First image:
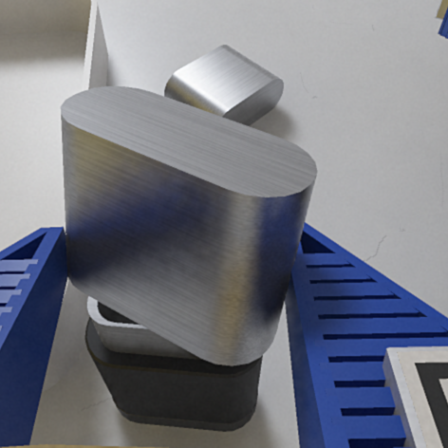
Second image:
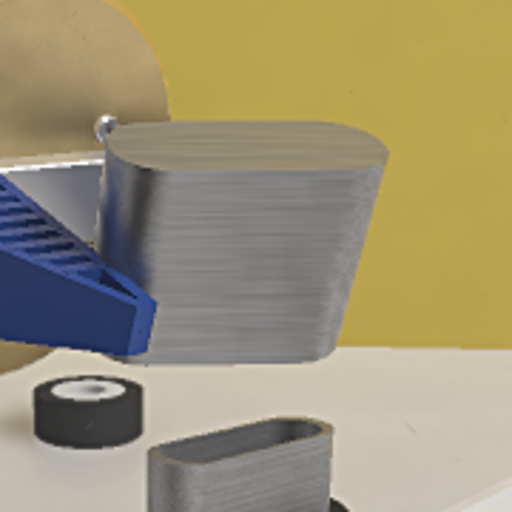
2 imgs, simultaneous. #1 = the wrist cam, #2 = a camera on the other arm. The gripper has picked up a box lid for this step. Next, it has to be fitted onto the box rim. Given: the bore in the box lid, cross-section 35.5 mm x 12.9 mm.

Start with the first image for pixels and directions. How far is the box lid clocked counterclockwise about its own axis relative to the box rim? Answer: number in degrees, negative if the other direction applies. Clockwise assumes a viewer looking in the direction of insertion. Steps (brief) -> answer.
Across its leading end, its midline runs from (81, 248) to (270, 346)
Matched to the box rim, that would run from (56, 277) to (280, 309)
So it's rolled about 25° clockwise
Final answer: -25
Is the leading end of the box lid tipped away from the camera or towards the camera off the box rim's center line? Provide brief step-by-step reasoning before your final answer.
If it were straight, the box lid would be seen about 28° from end-on
It's seen about 45° from end-on
Its upper end leans 45 - 28 = 17° away from the camera, so its leading end points towards the camera
Final answer: Towards
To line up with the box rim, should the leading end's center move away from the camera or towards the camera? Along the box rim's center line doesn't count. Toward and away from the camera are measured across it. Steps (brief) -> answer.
The first image: leading end at (168, 293), box rim at (169, 303)
The second image: leading end at (209, 335), box rim at (241, 439)
Let g be the gap along the axis, d the offset away from the first image's camera, and s the offset to the right in the first image
s ≈ 0.1 mm
In the first image it looks 1.7 mm out along the axis: 0.45 g + 0.89 d = 1.7
In the second image it looks 16.4 mm out along the axis: 0.95 g - 0.15 d - 0.27 s = 16.4
Solving: g = 16.3 mm, d = -6.3 mm
Final answer: Away
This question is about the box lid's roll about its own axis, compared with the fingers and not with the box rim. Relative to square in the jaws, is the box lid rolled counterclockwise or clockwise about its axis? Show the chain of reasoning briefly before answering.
Across its leading end, its midline runs from (81, 248) to (270, 346)
Square in the fingers, that would run from (54, 283) to (280, 303)
So it's rolled about 29° clockwise
Final answer: Clockwise
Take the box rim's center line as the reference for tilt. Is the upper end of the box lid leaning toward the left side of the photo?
No
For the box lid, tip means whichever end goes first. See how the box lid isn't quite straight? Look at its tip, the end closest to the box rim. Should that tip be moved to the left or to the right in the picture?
Right
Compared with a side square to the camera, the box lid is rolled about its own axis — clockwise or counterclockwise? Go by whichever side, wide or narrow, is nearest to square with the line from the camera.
Clockwise
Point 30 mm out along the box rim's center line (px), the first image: (154, 220)
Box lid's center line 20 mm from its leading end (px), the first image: (177, 201)
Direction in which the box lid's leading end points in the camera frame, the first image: [-0.12, 0.84, 0.52]
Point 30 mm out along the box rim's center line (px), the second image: (248, 252)
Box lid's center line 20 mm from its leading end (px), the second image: (231, 221)
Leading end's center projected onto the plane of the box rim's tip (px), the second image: (206, 433)
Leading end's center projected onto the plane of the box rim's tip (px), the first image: (175, 331)
